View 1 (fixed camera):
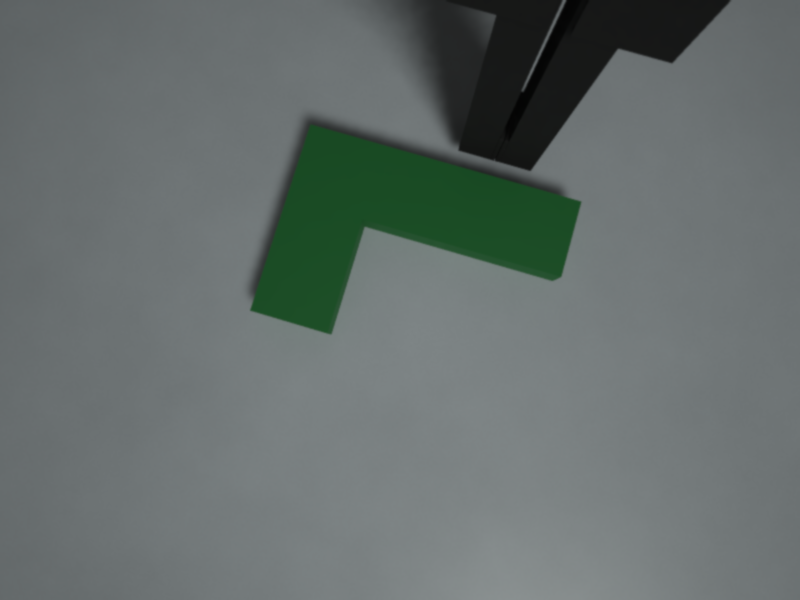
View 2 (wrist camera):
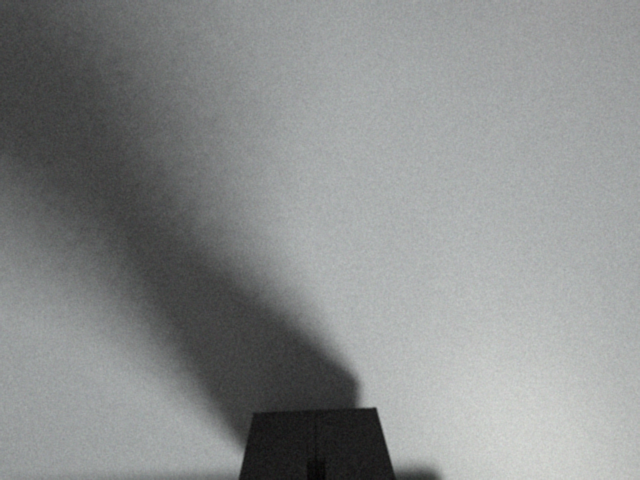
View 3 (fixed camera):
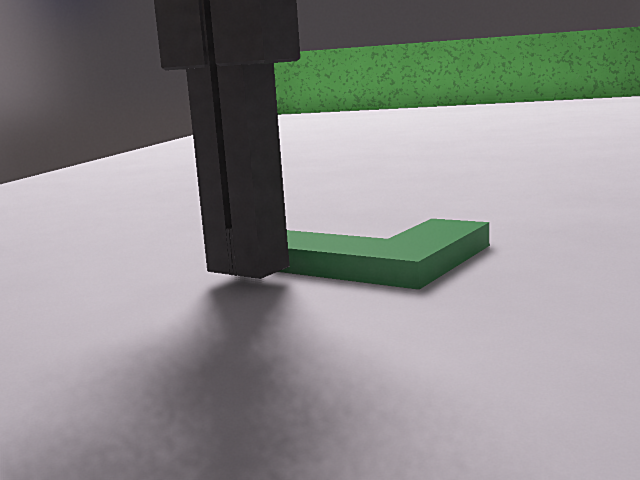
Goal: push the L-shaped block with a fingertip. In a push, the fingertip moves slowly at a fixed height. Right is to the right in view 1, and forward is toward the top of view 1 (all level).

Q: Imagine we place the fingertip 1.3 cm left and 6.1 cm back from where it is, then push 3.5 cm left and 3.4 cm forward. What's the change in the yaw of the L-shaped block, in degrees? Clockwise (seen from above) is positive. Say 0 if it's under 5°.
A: 0
